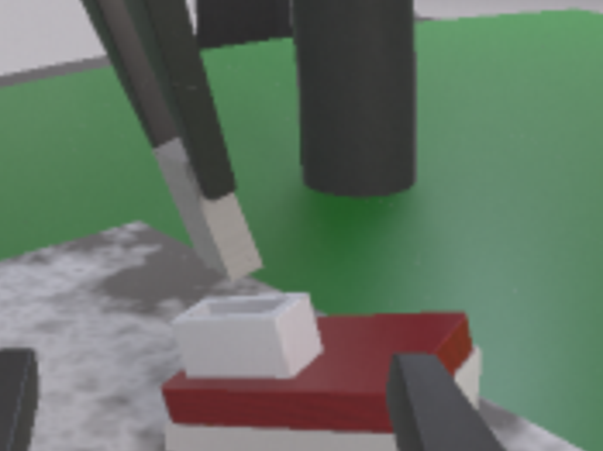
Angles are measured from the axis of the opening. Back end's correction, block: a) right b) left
a
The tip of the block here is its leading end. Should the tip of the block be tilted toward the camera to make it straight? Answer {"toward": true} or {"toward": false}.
{"toward": true}
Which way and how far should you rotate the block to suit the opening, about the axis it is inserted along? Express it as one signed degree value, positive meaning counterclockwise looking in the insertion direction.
+37°
